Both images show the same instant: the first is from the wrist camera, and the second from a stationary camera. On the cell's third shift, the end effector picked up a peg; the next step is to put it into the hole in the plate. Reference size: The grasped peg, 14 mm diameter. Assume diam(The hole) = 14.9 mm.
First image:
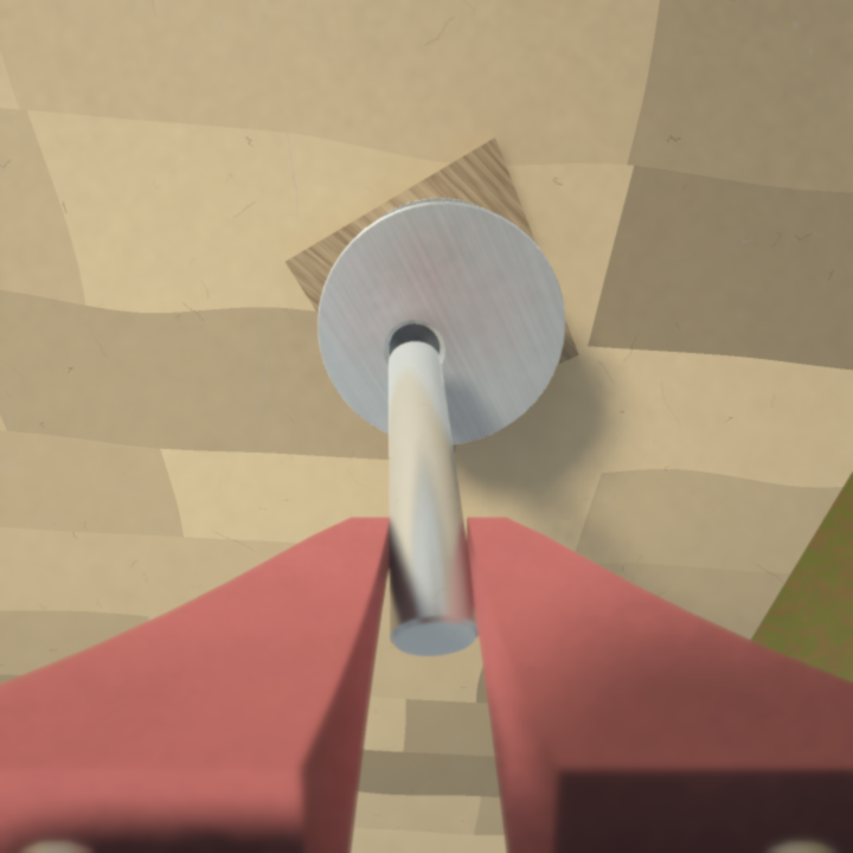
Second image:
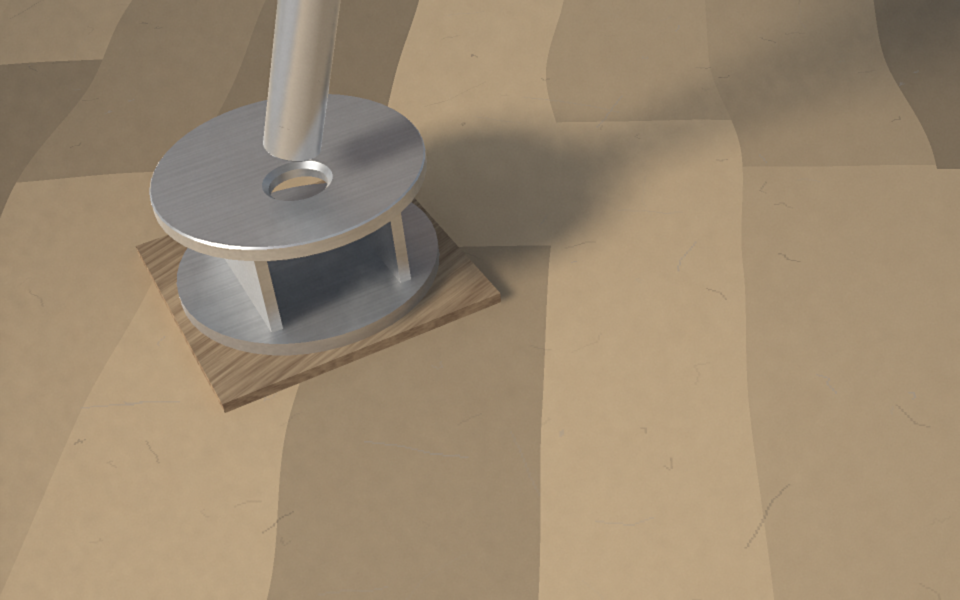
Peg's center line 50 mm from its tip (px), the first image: [425, 515]
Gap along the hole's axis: 9.2 mm
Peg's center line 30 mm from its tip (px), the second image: [305, 35]
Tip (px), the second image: [291, 148]
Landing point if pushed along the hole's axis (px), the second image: [298, 179]

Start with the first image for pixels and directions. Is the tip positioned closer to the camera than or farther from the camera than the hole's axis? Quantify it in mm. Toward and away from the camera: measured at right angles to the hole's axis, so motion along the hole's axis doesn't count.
Farther, 0.2 mm
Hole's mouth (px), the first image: [414, 350]
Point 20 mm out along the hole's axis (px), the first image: [412, 376]
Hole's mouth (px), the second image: [297, 180]
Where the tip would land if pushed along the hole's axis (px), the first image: [415, 351]

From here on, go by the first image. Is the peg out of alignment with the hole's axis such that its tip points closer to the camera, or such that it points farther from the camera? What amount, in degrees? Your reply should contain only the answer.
Closer, 15°

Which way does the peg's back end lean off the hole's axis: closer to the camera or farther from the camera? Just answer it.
Farther
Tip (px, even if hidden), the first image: [414, 362]

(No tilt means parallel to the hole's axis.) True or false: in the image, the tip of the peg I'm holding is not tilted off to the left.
False
